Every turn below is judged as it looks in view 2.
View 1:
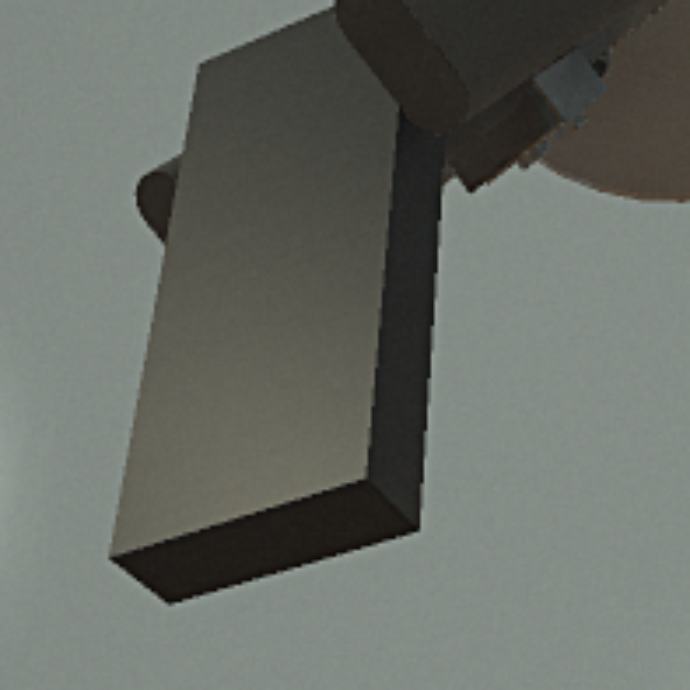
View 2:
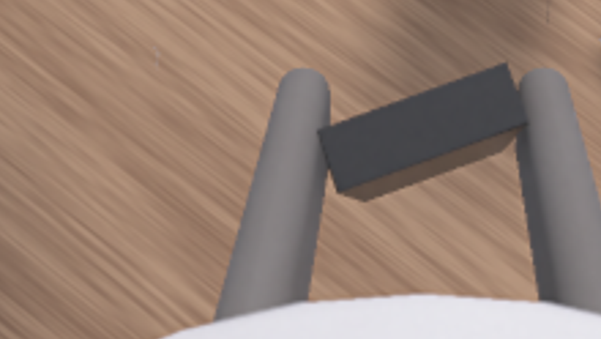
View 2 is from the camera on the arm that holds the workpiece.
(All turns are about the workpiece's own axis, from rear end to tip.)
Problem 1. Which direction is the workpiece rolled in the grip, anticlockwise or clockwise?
Anticlockwise
